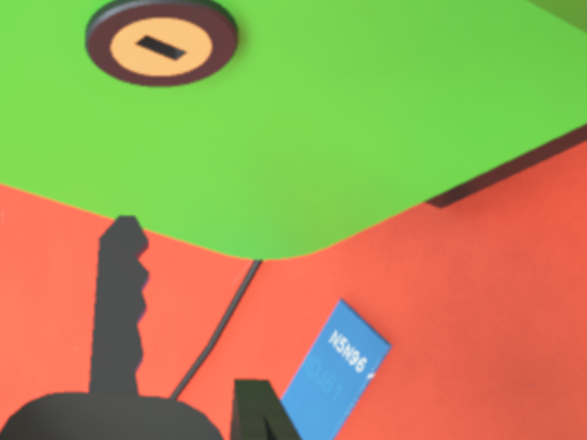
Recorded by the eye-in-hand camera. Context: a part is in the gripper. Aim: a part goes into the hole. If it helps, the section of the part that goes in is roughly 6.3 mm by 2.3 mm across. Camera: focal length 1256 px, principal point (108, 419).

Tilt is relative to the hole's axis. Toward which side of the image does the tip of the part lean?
Right

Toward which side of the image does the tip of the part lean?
Right

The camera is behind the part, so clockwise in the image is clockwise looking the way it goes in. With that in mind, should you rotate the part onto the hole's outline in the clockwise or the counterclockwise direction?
Rotate it in the clockwise direction.

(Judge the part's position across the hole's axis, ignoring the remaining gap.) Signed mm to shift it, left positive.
-4.0 mm

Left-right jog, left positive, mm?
-4.0 mm

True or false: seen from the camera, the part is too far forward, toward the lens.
True

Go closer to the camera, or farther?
Farther.
